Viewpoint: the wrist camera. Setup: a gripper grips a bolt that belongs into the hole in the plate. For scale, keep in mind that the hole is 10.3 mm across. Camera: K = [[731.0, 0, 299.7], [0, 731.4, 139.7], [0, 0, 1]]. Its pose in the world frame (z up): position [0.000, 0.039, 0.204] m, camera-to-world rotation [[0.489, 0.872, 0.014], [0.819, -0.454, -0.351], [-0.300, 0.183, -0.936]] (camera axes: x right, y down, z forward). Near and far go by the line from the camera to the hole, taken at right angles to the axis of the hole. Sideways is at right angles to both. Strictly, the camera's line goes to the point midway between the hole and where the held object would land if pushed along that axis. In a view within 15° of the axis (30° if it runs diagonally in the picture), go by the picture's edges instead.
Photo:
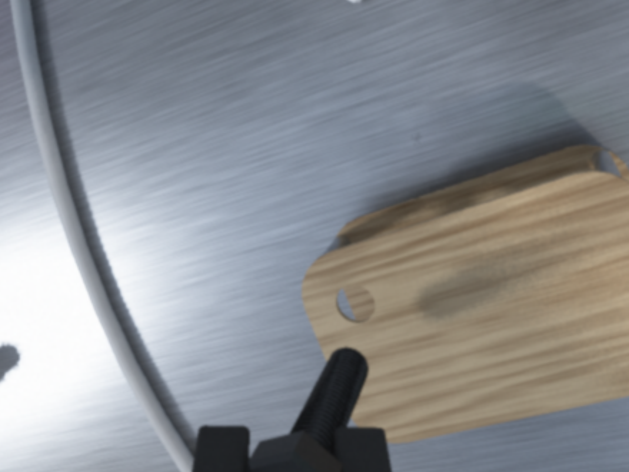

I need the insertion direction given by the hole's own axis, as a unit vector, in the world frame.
[0.00, 0.00, -1.00]
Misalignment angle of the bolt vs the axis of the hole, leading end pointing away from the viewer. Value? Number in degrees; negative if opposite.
2
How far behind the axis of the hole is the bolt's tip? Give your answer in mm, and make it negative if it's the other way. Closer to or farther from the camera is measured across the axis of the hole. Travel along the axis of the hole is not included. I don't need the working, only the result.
6.7
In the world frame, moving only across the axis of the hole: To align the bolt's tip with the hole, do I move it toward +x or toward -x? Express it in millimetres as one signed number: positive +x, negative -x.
-8.5
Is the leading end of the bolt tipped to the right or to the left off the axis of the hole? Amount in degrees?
1 degree left
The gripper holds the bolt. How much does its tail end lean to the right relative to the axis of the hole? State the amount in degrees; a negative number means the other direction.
1
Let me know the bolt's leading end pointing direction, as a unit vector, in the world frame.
[0.01, -0.04, -1.00]
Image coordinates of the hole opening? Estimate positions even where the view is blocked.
[355, 304]
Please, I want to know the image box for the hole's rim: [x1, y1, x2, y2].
[335, 285, 375, 322]
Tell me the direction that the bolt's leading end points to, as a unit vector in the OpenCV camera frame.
[0.27, -0.16, 0.95]
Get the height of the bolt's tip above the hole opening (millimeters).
16.1
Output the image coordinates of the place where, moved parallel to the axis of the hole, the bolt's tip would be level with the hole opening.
[363, 336]
